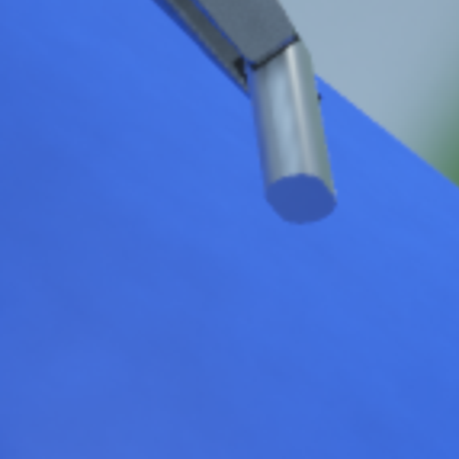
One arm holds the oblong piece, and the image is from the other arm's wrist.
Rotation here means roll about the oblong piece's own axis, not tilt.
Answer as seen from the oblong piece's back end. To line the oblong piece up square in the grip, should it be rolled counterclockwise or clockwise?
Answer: counterclockwise
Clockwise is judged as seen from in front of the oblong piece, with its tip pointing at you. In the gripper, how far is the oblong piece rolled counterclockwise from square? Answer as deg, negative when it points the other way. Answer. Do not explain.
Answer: 9
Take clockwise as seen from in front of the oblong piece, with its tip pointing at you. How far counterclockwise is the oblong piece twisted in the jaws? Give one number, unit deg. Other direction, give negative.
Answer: 9
